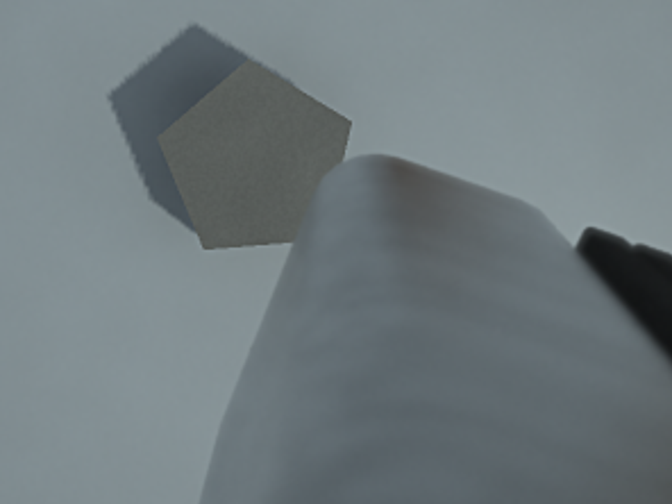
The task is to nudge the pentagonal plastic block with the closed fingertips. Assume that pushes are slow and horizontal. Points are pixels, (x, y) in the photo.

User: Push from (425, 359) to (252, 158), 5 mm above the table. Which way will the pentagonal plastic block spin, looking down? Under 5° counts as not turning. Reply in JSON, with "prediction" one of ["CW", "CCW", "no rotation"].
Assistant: {"prediction": "no rotation"}
